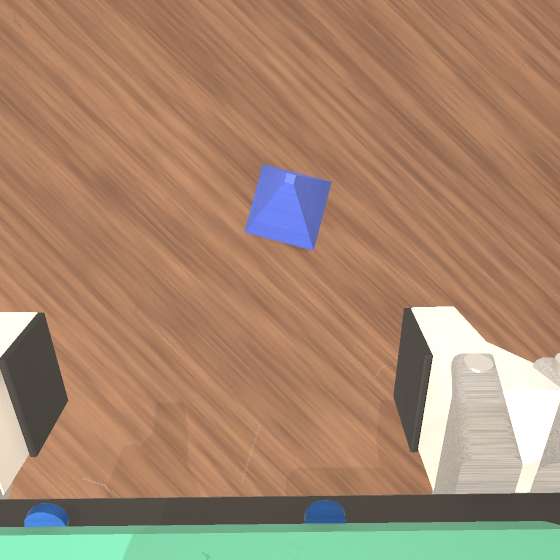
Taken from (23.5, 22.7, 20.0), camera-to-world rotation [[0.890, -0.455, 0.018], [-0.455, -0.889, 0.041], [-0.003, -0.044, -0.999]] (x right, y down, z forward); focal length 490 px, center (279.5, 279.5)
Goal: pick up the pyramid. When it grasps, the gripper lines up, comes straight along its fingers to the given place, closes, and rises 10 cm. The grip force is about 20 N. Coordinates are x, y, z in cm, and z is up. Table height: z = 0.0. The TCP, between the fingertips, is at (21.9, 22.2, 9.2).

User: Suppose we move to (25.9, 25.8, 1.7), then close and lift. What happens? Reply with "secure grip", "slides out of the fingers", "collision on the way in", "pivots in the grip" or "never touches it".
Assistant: secure grip

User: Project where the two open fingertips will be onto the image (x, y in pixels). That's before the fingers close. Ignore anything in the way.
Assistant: (201, 201) and (401, 199)
